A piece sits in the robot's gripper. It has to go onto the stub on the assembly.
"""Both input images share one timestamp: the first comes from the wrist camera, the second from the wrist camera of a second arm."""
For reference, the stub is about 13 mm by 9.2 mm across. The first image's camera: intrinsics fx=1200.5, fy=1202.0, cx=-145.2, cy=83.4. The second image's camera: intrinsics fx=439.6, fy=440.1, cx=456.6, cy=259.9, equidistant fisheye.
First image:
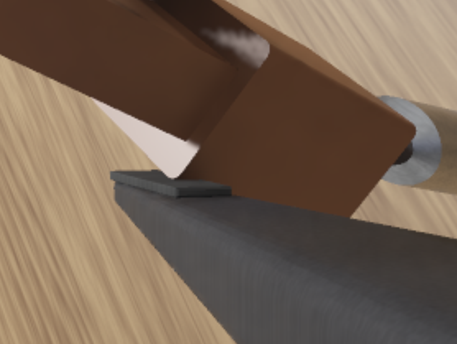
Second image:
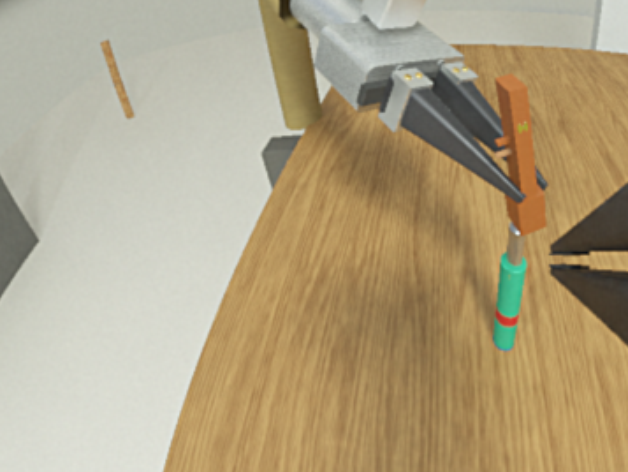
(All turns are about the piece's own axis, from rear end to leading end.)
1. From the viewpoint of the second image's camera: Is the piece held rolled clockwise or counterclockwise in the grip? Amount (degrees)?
clockwise, 30 degrees

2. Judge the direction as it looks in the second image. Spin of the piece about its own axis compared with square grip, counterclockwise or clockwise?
clockwise

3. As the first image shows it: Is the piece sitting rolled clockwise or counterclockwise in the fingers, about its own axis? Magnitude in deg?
clockwise, 30 degrees
